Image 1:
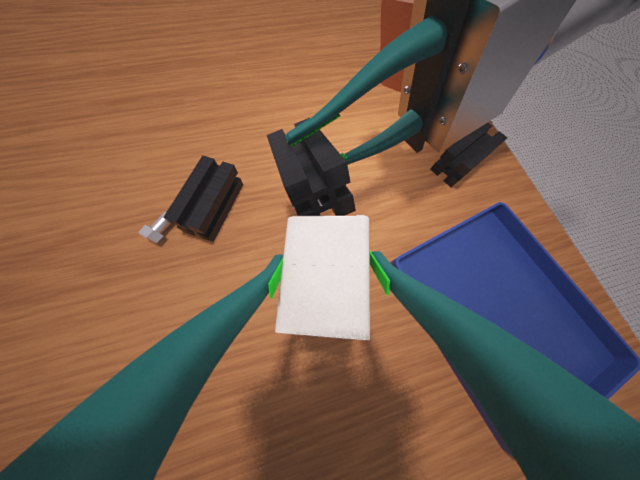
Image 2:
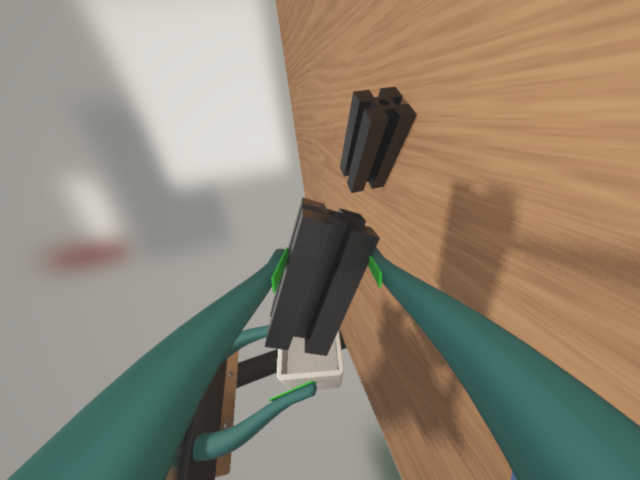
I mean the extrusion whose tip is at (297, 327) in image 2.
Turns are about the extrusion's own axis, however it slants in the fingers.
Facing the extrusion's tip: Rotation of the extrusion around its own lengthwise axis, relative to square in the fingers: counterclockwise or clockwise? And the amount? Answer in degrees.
Clockwise, 5°
